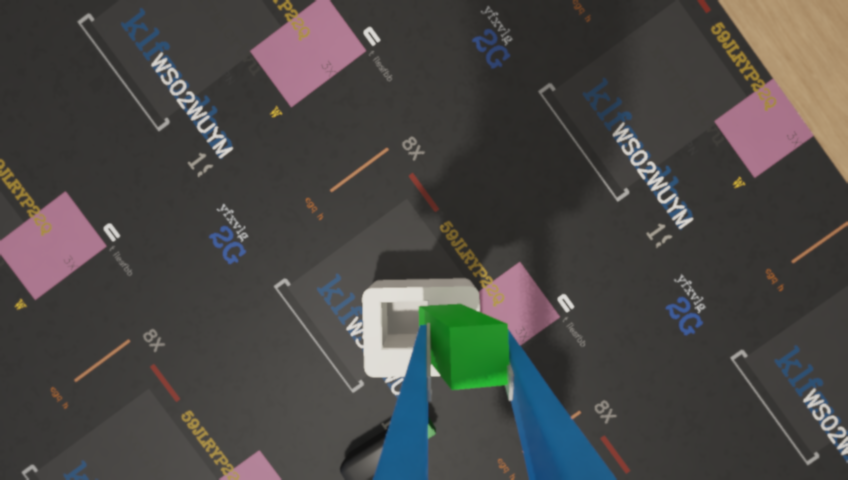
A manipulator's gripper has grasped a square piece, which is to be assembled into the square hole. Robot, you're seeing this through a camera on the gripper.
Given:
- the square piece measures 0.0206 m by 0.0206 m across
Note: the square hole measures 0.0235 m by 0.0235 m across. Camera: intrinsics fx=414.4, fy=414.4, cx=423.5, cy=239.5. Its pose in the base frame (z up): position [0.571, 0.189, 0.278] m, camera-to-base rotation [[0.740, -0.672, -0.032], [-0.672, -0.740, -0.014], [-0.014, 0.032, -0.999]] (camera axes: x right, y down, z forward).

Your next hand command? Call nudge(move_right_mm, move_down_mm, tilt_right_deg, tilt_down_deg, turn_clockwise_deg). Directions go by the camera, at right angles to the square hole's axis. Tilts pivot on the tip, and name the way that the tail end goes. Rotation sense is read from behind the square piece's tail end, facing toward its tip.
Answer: nudge(-17.7, 2.1, -12, 4, 0)

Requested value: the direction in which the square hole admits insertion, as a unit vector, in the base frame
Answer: [0.00, 0.00, -1.00]

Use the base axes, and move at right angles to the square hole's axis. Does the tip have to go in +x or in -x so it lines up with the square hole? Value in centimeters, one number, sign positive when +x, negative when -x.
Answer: -1.4

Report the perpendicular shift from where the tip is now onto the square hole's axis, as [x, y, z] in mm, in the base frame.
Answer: [-14.5, 10.3, 0.0]

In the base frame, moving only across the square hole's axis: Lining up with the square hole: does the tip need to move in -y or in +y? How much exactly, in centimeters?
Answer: +y, 1.0 cm

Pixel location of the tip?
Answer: (440, 326)

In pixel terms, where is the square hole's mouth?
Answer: (404, 325)

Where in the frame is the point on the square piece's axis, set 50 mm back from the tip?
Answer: (472, 350)

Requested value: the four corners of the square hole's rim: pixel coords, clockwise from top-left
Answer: (380, 302), (427, 301), (428, 347), (382, 348)

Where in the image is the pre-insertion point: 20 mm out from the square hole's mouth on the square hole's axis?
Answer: (402, 335)

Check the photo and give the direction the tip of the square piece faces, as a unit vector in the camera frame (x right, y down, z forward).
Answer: [-0.19, 0.03, 0.98]

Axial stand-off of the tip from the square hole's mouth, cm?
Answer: Can't tell exactly from nearly end-on: about 0 to 2.2 cm. A side view would settle it.

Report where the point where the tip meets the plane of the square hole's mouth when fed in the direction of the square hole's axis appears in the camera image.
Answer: (439, 321)

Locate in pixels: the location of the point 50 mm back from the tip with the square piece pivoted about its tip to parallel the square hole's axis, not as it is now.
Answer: (444, 360)

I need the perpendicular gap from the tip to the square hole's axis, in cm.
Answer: 1.8 cm
